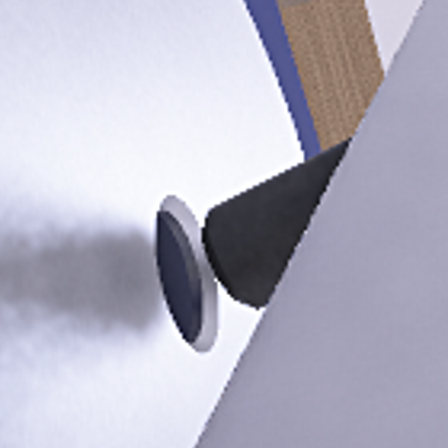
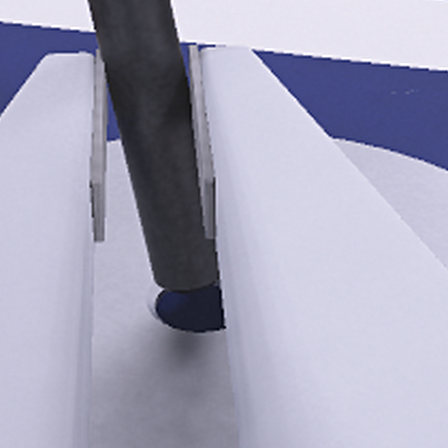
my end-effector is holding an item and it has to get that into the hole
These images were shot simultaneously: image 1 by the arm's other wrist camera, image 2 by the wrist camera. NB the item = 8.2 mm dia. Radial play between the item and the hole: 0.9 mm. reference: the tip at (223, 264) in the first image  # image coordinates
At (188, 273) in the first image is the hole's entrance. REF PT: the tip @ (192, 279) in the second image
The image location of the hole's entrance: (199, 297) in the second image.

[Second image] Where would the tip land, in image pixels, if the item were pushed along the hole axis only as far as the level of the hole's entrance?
(193, 303)
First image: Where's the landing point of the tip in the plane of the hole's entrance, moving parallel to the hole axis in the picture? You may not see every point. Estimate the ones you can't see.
(182, 273)
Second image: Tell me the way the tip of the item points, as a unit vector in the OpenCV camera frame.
[0.22, 0.93, 0.28]
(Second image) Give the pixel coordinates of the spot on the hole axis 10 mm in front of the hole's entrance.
(198, 221)
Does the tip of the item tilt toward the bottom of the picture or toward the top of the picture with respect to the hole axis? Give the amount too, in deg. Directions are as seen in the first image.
down, 13 deg
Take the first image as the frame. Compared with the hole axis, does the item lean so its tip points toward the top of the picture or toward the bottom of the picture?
down
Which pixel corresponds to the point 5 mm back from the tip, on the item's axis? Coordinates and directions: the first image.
(283, 234)
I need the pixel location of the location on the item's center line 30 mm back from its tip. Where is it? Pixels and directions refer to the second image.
(133, 18)
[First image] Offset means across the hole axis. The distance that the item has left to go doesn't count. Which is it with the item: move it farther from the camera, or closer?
Move it farther from the camera, 1.2 mm.
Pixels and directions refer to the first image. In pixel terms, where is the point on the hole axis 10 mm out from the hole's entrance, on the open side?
(316, 244)
